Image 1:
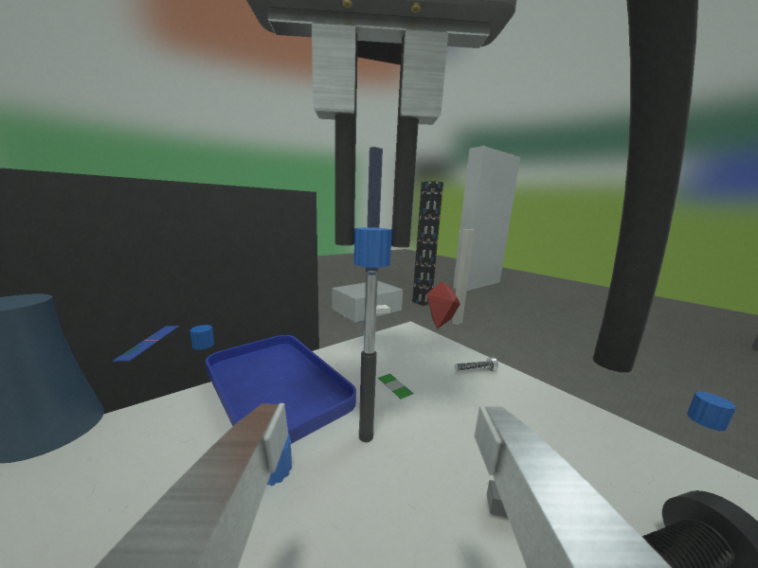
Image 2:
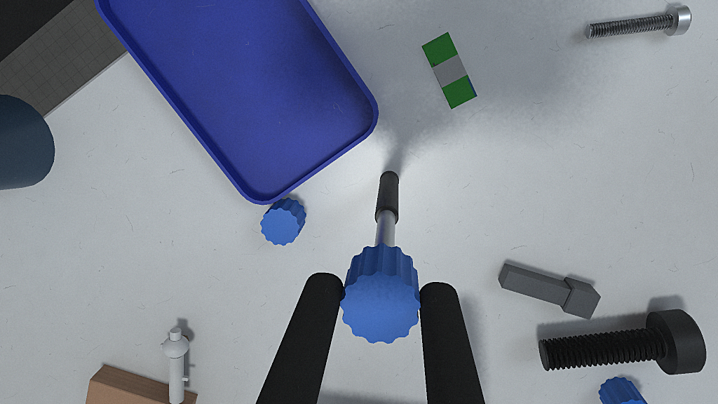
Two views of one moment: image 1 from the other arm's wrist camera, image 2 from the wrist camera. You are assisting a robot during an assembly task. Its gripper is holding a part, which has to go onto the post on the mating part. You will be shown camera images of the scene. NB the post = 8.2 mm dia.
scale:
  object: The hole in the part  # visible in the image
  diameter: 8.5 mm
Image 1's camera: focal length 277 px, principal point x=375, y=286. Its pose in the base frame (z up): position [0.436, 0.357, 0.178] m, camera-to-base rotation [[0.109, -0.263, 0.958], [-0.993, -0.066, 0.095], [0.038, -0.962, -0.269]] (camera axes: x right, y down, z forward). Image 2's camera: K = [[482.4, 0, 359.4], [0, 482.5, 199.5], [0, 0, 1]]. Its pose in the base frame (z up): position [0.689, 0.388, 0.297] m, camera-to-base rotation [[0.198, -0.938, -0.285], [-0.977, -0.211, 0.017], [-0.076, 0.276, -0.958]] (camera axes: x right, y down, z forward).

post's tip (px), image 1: x=371, y=271
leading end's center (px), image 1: x=372, y=264
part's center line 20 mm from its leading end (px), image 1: x=373, y=233
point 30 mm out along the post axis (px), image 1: x=373, y=226
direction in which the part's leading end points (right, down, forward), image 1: [-0.04, 0.96, 0.27]
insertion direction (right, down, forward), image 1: [-0.04, 0.96, 0.27]
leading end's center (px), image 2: x=382, y=275
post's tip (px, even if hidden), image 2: x=382, y=269
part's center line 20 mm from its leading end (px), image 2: x=380, y=303
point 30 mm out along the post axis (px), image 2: x=379, y=311
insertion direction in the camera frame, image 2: [0.08, -0.28, 0.96]
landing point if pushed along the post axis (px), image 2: x=382, y=269
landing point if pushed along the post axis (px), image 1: x=371, y=271
